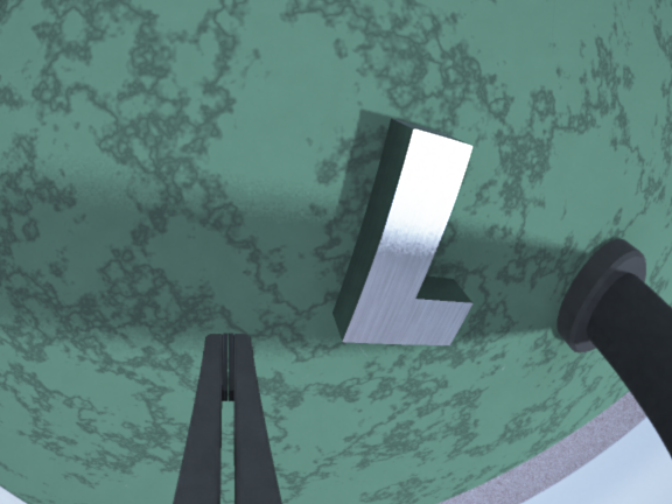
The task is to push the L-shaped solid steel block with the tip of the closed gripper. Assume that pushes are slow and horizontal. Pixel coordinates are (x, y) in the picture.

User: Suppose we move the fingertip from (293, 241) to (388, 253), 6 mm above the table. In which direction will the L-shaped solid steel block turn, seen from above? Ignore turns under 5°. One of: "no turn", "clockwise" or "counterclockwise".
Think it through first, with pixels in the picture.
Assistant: In the picture, it goes mostly right.
The center of mass is at (405, 261). Projected to the push's height, it's at (402, 256).
The push's line passes through the center of mass.
Pushing right, through the center of mass, slides it with almost no turn.
Answer: no turn
